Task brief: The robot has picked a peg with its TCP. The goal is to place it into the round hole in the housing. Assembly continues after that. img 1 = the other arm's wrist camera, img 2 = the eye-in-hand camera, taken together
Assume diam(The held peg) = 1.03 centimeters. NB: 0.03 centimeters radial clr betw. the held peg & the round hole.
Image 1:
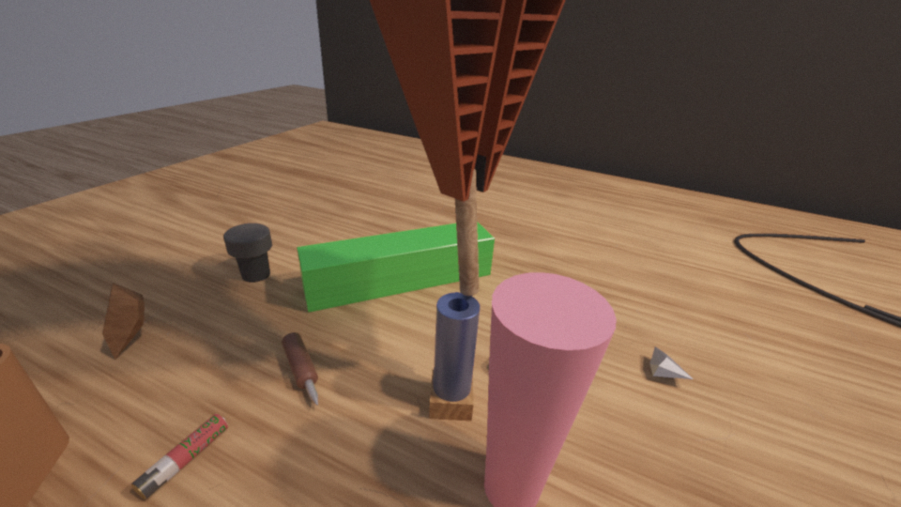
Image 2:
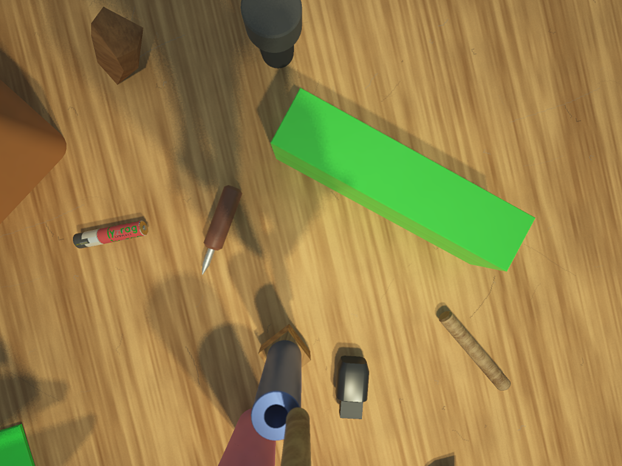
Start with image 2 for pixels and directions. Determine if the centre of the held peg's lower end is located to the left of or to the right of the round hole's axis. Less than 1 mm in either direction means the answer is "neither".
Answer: right
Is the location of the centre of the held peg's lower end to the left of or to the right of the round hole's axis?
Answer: right
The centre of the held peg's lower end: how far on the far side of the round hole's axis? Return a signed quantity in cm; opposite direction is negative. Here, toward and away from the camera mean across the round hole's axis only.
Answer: -0.12
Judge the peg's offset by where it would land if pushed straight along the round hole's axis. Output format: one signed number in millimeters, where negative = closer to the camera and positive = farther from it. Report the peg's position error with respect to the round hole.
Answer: -1.2
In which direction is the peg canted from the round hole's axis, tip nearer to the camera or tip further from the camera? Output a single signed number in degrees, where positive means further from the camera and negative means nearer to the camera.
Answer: 8
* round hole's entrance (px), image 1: (458,304)
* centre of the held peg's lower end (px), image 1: (469,292)
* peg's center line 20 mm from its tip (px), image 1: (468,258)
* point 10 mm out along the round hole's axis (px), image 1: (459,288)
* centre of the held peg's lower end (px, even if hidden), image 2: (298,418)
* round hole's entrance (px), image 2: (276,416)
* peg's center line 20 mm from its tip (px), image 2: (296,446)
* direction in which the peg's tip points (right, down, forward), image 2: [-0.02, 0.12, 0.99]
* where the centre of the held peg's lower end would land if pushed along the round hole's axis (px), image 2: (298,414)
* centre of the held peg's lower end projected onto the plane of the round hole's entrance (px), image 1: (469,295)
